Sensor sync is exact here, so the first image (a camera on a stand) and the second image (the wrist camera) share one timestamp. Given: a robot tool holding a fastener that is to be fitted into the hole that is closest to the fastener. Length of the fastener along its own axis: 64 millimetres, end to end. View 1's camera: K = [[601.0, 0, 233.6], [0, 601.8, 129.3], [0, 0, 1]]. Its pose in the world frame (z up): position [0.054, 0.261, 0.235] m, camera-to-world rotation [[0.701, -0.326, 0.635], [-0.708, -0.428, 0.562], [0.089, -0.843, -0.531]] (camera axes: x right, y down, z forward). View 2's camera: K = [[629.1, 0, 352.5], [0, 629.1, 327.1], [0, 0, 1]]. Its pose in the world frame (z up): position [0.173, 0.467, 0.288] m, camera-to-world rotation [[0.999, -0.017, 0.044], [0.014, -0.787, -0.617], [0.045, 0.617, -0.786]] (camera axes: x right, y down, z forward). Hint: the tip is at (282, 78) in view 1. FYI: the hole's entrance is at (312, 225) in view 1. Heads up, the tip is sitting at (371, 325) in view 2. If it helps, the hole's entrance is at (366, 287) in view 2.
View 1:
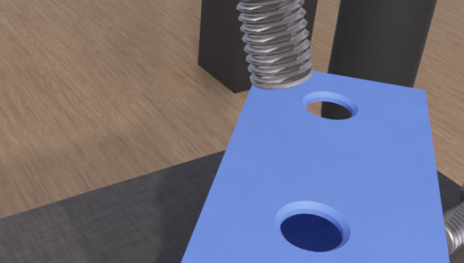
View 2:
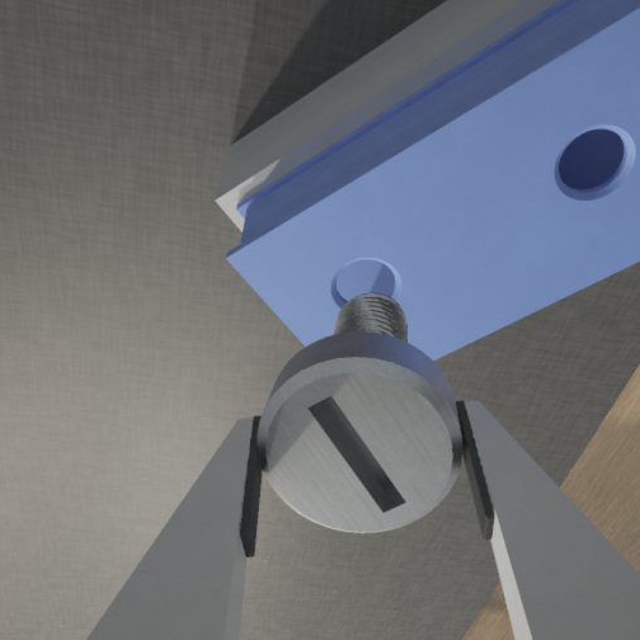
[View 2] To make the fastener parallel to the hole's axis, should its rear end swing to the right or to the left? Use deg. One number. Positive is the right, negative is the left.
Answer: 4.6
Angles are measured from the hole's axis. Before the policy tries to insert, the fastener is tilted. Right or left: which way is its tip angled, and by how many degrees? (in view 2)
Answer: Right, 4.6 degrees
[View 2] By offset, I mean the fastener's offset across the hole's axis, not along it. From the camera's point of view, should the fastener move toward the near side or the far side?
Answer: Toward the far side.
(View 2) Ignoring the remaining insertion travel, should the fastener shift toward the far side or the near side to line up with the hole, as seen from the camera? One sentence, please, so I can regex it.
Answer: It should shift toward the far side.
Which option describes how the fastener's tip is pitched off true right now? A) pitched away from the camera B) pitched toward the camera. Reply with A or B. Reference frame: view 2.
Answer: A
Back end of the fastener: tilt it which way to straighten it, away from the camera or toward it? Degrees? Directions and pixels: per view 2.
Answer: Away from the camera, 16.5°
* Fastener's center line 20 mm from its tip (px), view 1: (271, 14)
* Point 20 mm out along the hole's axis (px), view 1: (322, 176)
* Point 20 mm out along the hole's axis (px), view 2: (370, 322)
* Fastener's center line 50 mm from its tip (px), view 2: (362, 417)
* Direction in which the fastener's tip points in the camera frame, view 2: [0.07, -0.38, 0.92]
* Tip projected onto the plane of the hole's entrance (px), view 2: (362, 238)
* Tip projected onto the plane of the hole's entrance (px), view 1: (264, 197)
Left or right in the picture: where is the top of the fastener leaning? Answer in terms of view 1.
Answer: Left
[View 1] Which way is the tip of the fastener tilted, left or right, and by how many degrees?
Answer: Right, 16.8 degrees
